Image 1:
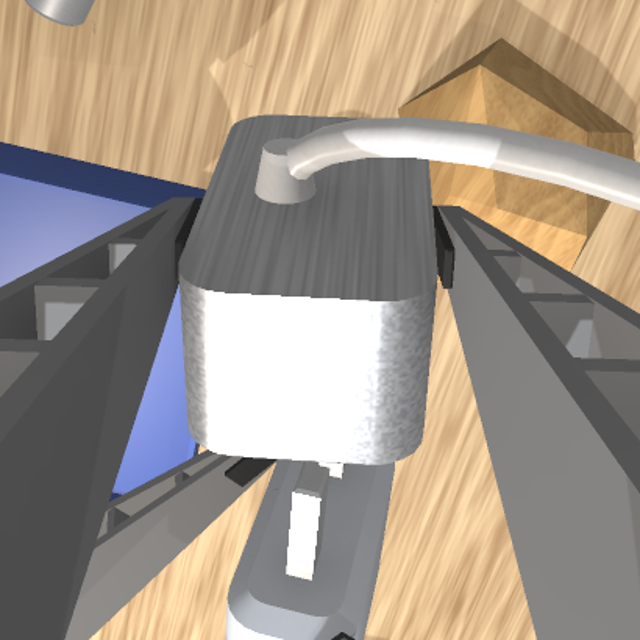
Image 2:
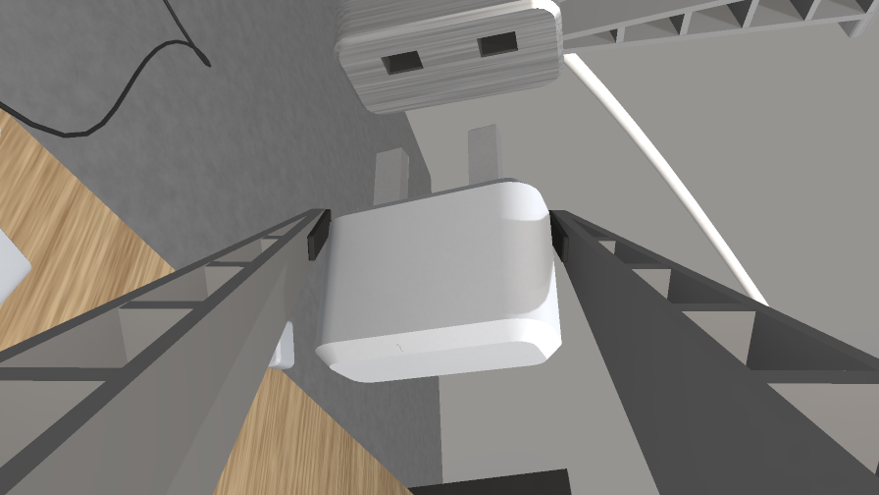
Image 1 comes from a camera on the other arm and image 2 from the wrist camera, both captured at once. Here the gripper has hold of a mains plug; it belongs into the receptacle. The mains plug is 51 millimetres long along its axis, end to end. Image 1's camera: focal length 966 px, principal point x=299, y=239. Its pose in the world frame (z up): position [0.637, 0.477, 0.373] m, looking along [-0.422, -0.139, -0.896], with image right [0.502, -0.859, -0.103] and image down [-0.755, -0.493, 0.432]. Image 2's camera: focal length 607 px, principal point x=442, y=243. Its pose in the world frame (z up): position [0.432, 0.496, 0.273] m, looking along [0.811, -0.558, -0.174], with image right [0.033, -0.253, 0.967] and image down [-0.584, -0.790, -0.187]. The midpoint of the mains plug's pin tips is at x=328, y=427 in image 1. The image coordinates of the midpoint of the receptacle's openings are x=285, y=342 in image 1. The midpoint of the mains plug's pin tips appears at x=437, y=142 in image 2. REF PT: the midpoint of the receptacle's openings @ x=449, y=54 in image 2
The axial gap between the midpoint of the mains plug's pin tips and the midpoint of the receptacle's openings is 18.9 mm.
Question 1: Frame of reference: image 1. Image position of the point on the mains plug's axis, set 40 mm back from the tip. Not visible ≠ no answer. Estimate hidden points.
x=309, y=600

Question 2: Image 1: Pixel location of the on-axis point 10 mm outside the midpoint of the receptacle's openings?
x=285, y=399

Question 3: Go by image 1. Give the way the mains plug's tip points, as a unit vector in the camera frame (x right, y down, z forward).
[0.06, -0.86, -0.51]

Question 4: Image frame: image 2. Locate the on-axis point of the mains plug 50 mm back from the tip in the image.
x=436, y=361

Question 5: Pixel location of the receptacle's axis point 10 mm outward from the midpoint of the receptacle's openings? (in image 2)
x=451, y=89

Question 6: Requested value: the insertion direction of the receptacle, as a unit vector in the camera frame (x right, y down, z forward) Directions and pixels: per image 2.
[-0.05, -0.91, 0.42]

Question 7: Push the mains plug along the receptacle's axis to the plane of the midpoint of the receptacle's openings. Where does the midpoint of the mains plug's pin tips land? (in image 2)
x=434, y=75

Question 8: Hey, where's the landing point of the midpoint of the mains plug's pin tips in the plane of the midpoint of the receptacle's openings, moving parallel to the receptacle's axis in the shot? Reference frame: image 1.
x=331, y=324

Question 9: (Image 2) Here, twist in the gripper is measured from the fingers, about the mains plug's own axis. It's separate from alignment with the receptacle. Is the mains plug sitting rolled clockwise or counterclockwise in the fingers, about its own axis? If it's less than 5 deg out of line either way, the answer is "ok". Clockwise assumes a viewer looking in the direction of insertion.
Counterclockwise

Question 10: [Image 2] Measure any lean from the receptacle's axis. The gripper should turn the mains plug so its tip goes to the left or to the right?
So the tip goes to the left.

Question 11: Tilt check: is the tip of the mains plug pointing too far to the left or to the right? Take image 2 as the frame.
right

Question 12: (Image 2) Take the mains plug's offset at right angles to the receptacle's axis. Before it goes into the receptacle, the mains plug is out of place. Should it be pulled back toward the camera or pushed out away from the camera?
Pulled back

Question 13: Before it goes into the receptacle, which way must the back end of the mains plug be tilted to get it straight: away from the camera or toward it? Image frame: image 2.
The back end must be tilted 3° away from the camera.

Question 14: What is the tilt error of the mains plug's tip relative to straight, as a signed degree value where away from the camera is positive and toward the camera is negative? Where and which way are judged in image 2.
+3°

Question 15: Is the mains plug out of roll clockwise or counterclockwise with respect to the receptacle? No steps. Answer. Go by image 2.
Counterclockwise

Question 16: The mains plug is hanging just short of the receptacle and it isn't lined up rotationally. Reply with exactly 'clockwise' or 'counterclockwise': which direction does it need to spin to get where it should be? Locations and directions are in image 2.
clockwise

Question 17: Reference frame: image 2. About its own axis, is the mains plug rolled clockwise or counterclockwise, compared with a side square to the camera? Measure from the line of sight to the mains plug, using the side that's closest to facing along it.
Counterclockwise

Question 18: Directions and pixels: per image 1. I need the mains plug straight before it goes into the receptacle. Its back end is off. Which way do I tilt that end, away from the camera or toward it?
Toward the camera.

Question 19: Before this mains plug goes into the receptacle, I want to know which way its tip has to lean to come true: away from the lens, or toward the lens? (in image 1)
Away from the lens

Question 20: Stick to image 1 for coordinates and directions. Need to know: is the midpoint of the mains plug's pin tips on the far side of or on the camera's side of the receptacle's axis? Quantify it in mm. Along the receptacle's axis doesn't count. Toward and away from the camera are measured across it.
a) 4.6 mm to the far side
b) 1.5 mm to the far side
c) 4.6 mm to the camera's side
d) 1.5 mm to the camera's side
a

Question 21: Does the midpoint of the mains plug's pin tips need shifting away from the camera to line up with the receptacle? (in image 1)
No

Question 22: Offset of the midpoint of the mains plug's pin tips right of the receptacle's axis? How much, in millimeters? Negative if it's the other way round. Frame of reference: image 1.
6.5

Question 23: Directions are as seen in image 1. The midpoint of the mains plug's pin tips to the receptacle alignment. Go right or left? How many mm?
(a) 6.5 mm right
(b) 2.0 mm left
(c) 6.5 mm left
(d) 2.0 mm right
c
